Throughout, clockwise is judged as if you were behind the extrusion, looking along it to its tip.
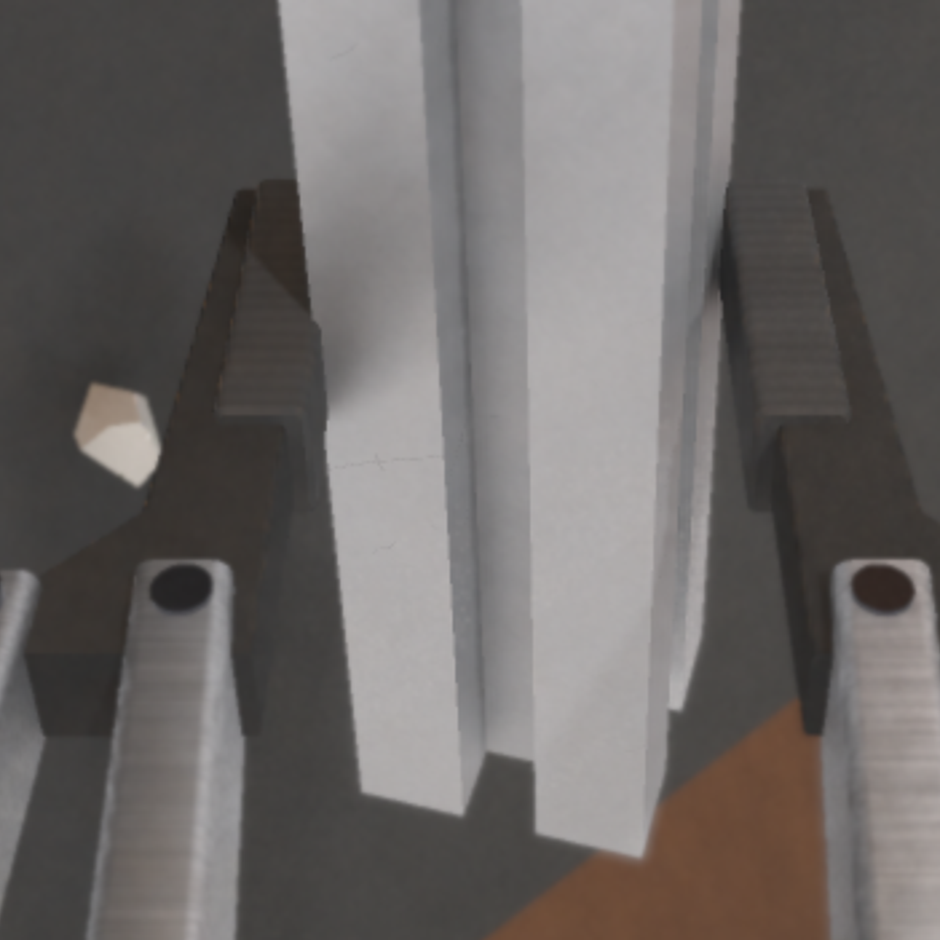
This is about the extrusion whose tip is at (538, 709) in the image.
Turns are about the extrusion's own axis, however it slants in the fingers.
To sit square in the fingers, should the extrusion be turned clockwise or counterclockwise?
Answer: counterclockwise
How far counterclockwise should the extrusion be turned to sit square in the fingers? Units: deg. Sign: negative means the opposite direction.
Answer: 16
